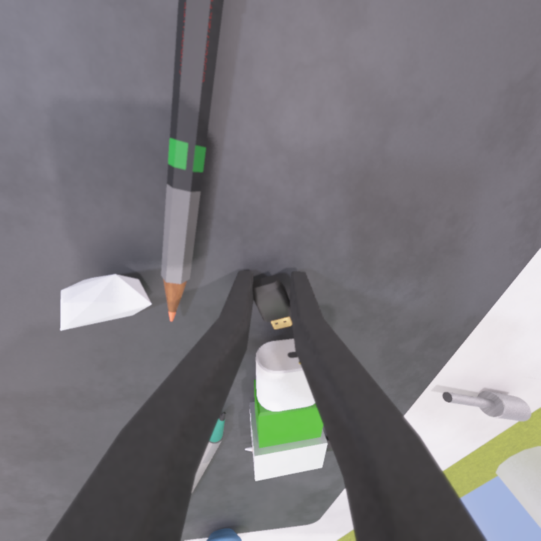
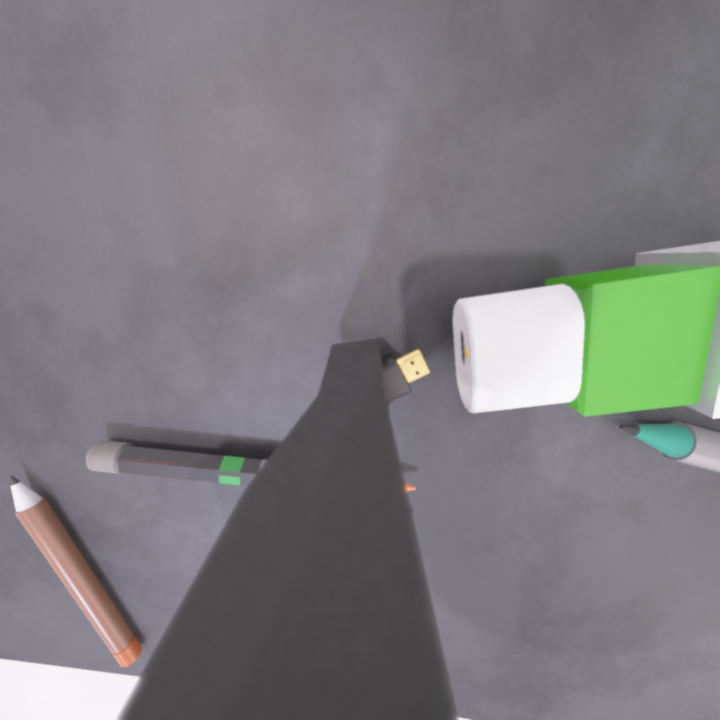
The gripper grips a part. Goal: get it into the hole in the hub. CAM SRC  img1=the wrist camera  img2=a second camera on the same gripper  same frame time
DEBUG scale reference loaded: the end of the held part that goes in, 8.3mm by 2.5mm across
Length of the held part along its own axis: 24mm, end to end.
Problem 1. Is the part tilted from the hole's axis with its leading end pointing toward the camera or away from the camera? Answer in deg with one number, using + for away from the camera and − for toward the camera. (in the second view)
-5
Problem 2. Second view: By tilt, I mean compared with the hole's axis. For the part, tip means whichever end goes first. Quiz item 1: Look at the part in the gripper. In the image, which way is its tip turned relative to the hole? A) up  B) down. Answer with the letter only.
A
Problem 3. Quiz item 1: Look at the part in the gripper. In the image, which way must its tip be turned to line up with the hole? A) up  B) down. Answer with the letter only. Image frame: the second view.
B
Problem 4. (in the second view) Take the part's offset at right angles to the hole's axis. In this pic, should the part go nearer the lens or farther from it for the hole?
Nearer
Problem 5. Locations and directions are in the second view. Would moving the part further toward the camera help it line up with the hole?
Yes
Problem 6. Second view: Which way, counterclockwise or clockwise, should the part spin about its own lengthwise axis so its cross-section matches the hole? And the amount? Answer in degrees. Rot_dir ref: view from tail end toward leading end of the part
counterclockwise, 10°
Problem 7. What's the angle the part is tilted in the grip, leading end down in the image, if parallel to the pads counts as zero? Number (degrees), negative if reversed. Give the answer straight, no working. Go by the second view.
-19
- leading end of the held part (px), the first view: [282, 325]
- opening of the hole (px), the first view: [298, 354]
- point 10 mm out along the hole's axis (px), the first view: [299, 335]
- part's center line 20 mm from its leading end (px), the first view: [268, 290]
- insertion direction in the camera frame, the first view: [-0.01, 0.88, 0.47]
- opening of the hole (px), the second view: [462, 348]
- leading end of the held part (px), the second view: [424, 360]
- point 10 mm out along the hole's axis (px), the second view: [422, 353]
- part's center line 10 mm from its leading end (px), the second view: [392, 376]
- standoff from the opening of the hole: 9 mm
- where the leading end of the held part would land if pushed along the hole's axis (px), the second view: [455, 356]
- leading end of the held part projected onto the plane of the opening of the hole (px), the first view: [282, 340]
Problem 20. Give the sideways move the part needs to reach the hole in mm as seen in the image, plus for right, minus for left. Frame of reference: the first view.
+7 mm
